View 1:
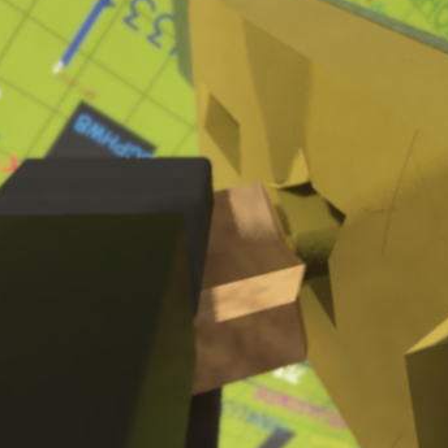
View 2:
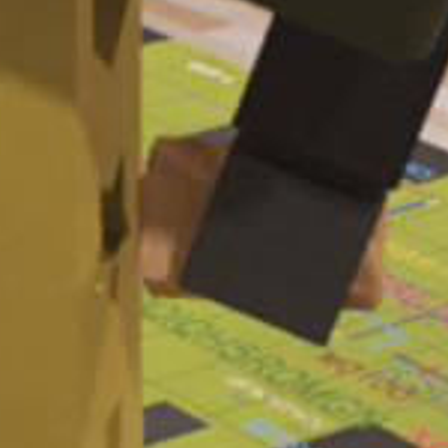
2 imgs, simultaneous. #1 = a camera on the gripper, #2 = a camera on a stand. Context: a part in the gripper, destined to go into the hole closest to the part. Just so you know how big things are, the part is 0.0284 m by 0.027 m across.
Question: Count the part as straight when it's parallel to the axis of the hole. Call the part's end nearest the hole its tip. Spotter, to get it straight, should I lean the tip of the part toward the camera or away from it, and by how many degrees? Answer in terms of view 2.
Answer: Away from the camera, 3°

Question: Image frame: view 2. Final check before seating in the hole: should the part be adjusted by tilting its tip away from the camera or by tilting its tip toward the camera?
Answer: It should be adjusted by tilting its tip 3° away from the camera.

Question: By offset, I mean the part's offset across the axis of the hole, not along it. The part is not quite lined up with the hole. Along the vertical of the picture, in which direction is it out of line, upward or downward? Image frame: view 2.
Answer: Upward

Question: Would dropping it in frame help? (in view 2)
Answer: Yes

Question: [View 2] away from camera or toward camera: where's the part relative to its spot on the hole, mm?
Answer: away from camera, 4.8 mm

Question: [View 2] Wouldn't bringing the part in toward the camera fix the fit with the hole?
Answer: Yes

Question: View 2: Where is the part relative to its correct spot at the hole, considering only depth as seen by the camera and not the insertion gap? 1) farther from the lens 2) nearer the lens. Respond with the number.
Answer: 1
